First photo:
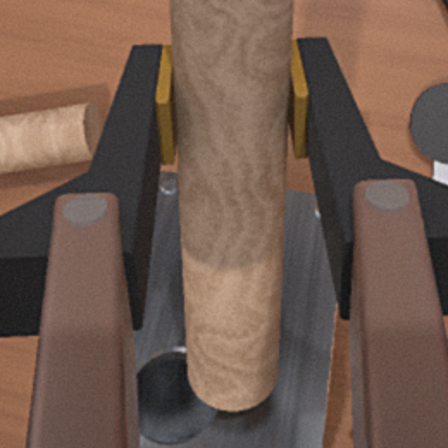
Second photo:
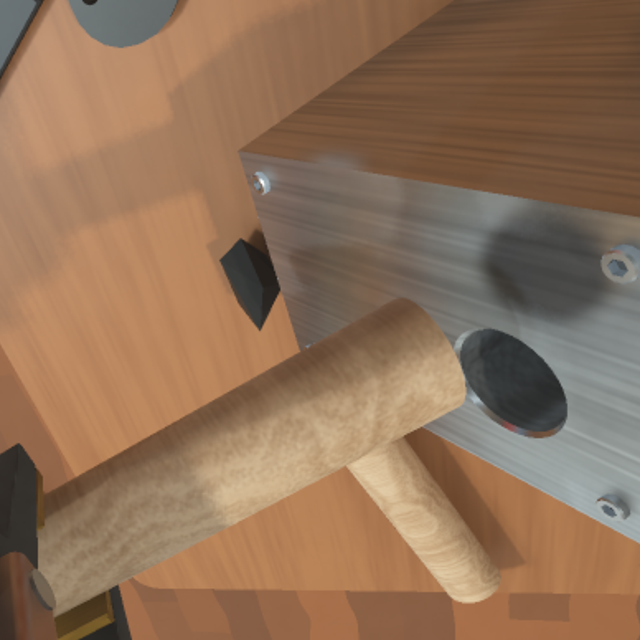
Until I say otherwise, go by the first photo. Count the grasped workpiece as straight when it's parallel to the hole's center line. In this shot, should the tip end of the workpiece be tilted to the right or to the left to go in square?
It should be tilted to the right.
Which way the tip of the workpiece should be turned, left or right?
It should be turned to the right.
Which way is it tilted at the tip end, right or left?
left
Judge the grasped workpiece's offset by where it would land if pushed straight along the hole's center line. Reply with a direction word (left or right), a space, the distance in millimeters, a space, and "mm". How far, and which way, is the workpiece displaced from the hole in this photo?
right 12.4 mm
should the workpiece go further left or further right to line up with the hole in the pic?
further left
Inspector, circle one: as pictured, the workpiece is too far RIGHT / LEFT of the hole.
Right
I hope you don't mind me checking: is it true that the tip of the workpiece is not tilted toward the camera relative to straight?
No
